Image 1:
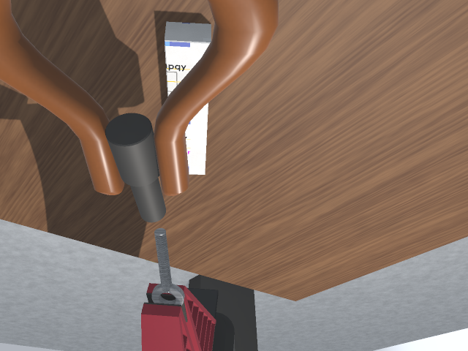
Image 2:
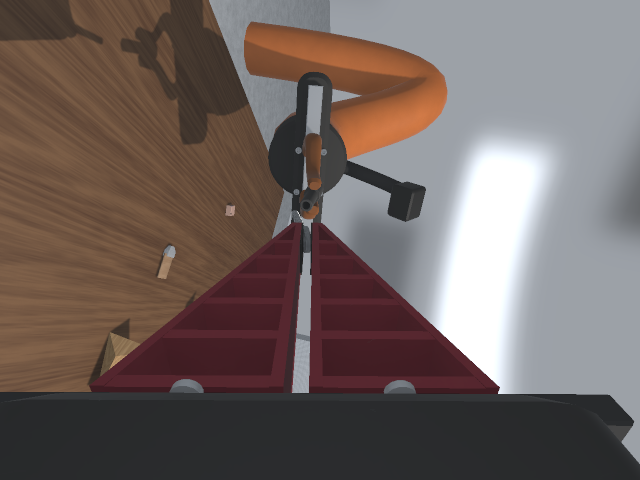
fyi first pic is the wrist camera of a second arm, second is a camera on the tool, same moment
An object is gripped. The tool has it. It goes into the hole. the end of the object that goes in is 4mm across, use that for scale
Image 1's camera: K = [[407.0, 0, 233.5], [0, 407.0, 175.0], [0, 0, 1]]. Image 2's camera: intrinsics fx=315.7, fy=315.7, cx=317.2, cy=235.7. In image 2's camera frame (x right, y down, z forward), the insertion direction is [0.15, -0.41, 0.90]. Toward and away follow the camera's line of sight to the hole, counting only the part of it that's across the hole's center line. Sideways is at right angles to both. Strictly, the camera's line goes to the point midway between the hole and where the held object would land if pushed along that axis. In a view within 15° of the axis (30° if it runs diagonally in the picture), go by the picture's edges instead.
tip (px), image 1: (160, 231)
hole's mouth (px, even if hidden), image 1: (153, 212)
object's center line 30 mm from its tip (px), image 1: (167, 294)
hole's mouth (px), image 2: (306, 205)
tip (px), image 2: (294, 213)
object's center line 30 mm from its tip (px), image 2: (305, 238)
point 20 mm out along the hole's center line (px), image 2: (299, 217)
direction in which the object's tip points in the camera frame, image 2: [-0.22, -0.44, 0.87]
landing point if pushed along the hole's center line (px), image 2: (301, 203)
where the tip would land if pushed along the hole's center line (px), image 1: (151, 203)
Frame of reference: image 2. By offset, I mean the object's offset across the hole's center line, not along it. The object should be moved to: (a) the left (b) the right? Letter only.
b
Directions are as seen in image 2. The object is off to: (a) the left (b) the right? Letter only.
a
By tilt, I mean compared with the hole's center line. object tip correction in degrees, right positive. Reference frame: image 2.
20
